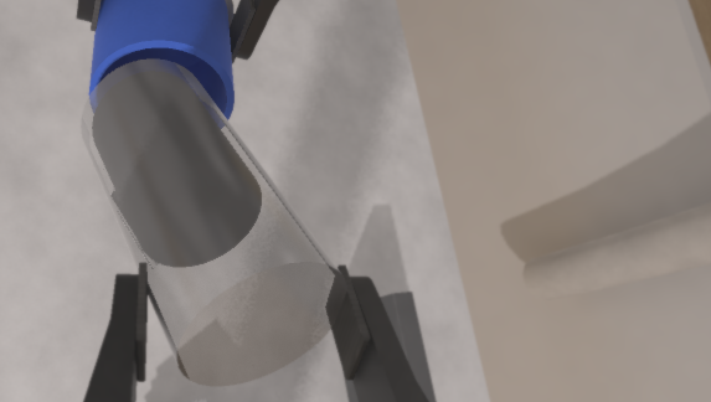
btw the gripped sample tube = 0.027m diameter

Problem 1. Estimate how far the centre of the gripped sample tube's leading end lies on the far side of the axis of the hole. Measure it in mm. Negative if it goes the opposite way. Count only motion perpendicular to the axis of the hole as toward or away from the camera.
-1.8
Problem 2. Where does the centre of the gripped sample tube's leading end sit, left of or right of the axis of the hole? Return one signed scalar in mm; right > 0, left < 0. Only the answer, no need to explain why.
-3.7
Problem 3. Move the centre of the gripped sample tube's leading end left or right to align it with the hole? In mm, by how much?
3.7 mm right
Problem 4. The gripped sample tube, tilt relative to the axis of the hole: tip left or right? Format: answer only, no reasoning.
left
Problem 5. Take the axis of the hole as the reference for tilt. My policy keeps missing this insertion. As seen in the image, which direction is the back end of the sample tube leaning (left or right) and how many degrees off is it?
Right, 19 degrees
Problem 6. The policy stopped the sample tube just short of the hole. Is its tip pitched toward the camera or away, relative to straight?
Its tip is pitched away from the camera.
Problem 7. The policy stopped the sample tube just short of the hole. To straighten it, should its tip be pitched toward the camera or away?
Its tip should be pitched toward the camera.
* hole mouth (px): (162, 102)
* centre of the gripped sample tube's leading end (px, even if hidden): (144, 119)
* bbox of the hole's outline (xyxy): [97, 47, 226, 146]
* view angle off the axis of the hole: 44 deg
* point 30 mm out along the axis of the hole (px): (161, 215)
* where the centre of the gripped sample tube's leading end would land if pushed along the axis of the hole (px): (145, 94)
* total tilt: 23 deg
